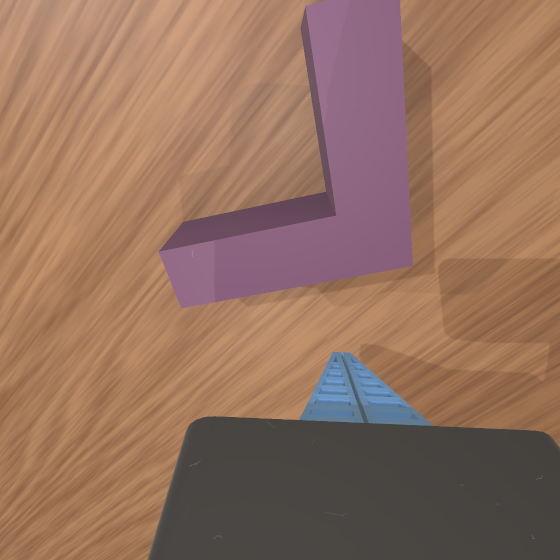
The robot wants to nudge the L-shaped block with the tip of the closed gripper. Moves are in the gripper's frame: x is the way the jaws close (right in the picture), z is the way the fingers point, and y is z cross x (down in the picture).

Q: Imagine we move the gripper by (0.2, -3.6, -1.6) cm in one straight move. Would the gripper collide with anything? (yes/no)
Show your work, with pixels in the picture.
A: Path of the gripper's tip: (340, 358) to (367, 305)
Height above the table: 2.6 cm to 4.3 cm
Nothing is in the way.
Answer: no

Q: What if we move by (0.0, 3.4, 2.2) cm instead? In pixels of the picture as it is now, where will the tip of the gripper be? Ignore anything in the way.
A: (326, 383)
